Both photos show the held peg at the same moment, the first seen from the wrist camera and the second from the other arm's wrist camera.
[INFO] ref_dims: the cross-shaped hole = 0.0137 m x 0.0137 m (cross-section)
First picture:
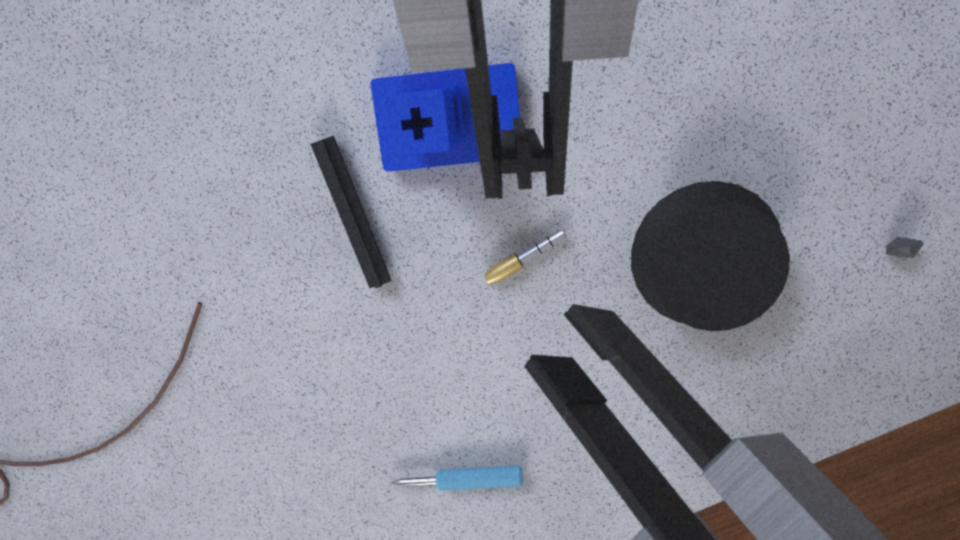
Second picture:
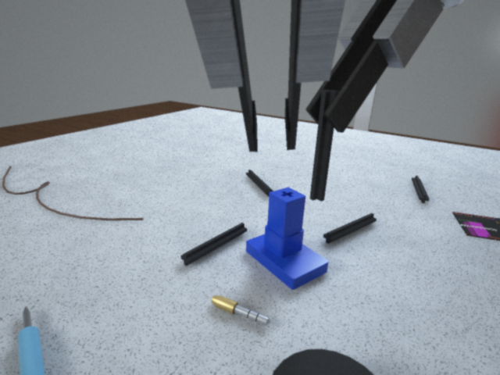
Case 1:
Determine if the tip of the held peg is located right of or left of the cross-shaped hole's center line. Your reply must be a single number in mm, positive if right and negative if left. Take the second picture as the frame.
26.4
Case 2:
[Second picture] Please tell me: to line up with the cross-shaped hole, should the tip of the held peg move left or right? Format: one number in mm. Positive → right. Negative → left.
-26.4
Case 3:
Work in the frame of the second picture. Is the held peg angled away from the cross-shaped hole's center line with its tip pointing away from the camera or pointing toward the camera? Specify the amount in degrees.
away, 1°
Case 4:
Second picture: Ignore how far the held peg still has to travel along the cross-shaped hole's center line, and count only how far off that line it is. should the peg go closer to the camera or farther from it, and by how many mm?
farther from the camera, 34.8 mm
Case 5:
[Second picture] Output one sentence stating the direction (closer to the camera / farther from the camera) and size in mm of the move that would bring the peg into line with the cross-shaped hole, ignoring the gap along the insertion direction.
Move it 34.8 mm farther from the camera.
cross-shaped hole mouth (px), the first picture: [416, 123]
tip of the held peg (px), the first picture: [518, 134]
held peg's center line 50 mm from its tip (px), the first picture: [521, 149]
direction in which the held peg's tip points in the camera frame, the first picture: [0.04, -0.30, 0.95]
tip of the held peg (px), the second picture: [316, 197]
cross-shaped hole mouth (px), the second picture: [287, 194]
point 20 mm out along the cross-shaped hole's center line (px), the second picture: [289, 174]
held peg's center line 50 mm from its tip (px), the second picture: [324, 140]
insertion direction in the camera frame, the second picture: [-0.03, 0.92, 0.40]
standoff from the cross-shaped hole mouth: 15.2 mm
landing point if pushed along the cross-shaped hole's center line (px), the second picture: [314, 213]
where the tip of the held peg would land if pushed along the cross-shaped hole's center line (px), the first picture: [517, 131]
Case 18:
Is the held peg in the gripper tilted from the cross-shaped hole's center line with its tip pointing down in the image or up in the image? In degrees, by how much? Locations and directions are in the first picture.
up, 1°
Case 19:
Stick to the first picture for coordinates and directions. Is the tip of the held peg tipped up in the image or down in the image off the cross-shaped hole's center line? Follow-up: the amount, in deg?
up, 1°
